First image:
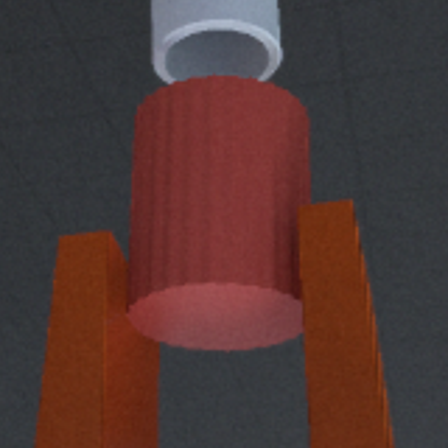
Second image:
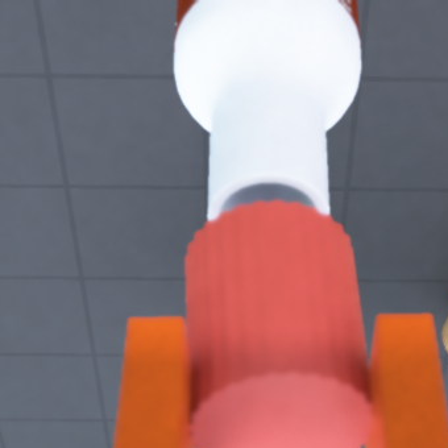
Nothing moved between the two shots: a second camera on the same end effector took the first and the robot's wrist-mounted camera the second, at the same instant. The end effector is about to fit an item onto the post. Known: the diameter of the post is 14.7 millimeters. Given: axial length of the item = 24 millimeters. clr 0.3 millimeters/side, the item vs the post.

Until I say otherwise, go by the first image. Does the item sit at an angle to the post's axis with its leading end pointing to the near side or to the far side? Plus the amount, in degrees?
Near side, 1 degree
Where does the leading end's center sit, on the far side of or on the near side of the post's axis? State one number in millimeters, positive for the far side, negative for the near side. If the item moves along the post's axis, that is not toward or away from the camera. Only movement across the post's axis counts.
1.0
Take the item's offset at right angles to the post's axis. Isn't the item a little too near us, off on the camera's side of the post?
No
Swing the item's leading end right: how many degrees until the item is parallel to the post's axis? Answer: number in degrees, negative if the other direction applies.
-3
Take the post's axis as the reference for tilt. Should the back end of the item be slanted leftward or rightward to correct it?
It should be slanted rightward.
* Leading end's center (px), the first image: (221,122)
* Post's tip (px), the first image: (217,61)
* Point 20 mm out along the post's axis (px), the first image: (224,216)
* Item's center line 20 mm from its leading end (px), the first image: (219,286)
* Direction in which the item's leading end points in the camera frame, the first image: [0.02, -0.92, 0.39]
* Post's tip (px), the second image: (268,218)
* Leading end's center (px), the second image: (268,260)
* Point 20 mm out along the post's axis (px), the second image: (269,349)
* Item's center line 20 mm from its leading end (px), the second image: (280,399)
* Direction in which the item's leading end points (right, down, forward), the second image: [-0.05, -0.80, 0.59]
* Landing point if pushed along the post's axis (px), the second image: (268,212)
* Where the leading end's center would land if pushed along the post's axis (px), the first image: (218,66)
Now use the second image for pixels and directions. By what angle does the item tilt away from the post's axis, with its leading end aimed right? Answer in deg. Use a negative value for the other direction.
-3
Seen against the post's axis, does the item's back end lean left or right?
Right
